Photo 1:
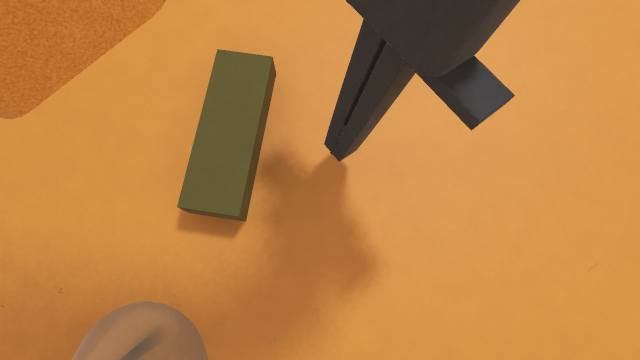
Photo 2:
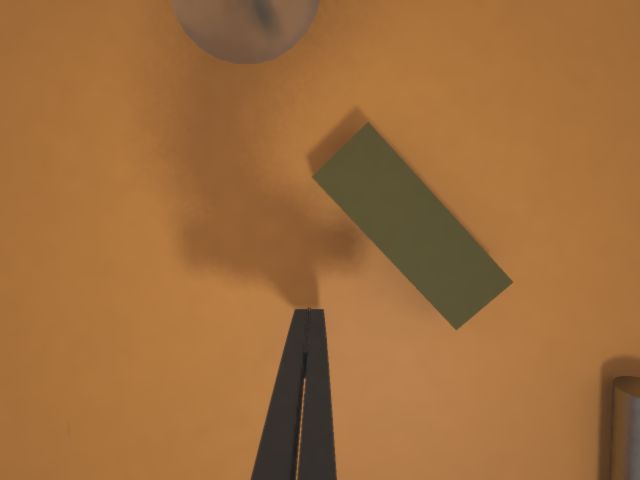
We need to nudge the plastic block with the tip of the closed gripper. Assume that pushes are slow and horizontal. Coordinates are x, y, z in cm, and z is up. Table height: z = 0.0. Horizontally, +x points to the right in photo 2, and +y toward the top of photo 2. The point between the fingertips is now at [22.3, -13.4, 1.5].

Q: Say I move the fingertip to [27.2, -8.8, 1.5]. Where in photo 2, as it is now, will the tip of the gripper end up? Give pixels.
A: [408, 231]

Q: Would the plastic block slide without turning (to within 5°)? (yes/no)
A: yes
